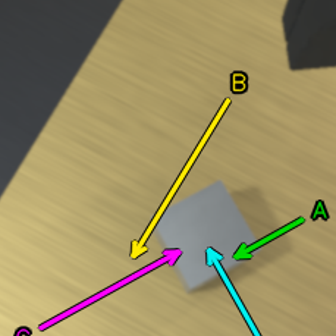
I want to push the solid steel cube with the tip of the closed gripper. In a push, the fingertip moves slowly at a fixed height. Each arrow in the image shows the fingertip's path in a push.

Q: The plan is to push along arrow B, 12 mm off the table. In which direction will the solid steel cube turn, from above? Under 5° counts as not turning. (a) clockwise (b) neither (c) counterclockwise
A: c
